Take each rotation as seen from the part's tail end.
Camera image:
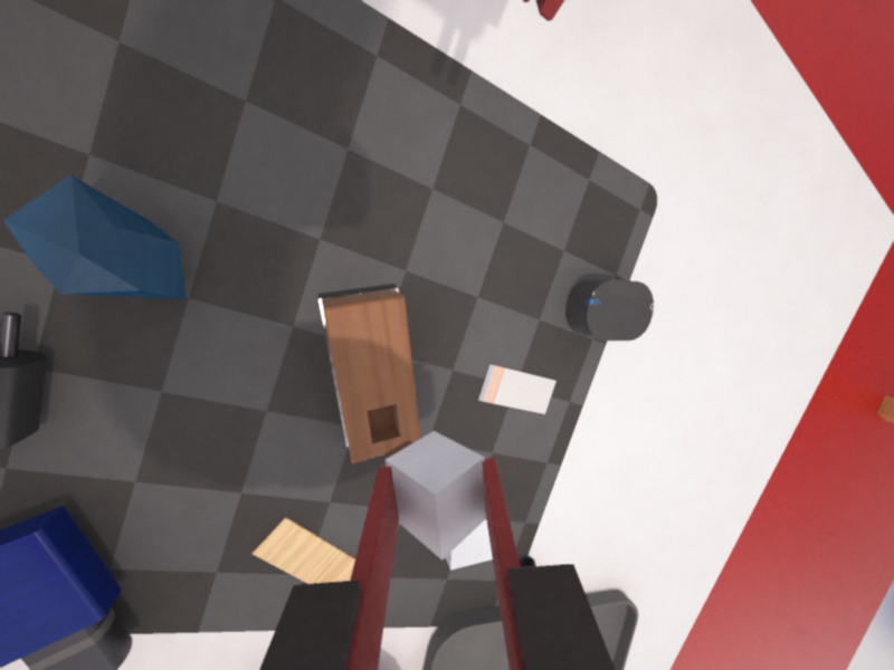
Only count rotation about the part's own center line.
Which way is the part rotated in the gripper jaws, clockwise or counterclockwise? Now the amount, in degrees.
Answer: 0°

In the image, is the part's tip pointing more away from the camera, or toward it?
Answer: away
